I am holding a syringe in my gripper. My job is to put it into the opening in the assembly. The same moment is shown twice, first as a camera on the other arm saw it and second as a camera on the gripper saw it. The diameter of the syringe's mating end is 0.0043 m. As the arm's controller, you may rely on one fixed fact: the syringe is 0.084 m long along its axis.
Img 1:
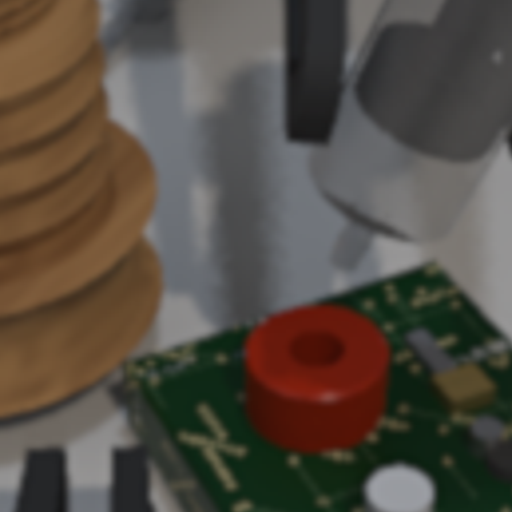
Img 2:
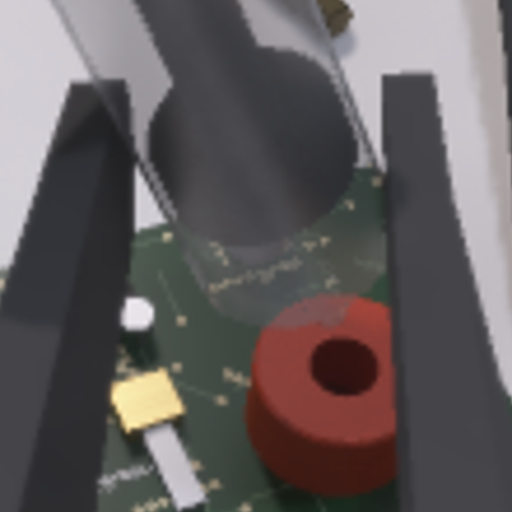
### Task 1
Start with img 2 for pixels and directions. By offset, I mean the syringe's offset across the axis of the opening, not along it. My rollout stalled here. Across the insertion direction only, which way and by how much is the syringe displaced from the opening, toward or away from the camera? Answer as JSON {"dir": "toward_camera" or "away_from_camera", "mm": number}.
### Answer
{"dir": "toward_camera", "mm": 2.7}
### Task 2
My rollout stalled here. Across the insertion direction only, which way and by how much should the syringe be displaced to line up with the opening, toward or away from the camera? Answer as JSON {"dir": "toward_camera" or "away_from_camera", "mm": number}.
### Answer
{"dir": "away_from_camera", "mm": 2.7}
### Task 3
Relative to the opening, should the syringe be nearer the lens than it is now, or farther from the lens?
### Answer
Farther
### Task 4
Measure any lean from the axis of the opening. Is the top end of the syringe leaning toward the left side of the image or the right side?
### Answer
Left side
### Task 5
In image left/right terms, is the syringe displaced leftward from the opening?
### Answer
Yes
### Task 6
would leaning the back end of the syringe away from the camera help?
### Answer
yes
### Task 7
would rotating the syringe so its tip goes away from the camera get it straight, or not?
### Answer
no
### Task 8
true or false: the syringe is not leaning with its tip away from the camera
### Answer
false
